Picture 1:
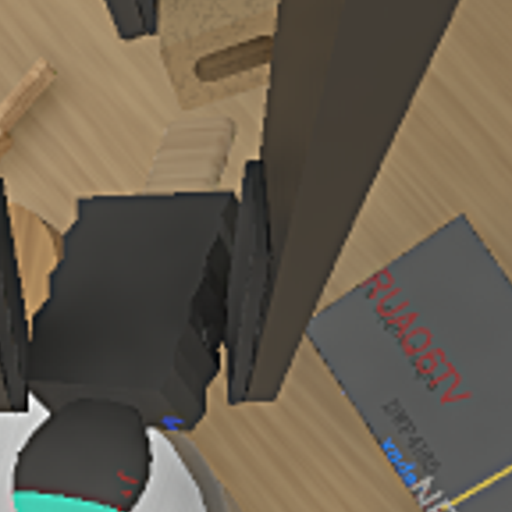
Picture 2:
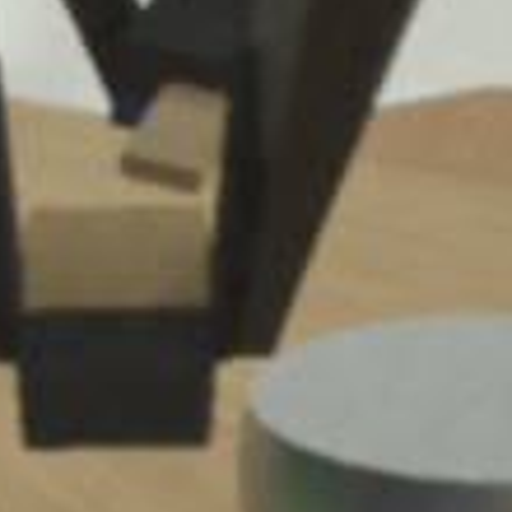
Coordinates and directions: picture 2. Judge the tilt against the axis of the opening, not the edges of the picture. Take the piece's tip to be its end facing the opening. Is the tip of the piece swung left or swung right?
It's swung left.
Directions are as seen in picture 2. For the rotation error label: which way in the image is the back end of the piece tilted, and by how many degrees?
Right, 21°
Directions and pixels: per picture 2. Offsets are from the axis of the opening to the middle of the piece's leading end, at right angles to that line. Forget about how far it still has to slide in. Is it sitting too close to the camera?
Yes
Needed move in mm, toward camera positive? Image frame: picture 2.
-1.6 mm
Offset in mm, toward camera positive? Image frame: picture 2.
1.6 mm
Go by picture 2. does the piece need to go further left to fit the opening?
yes
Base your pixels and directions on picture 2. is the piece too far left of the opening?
no
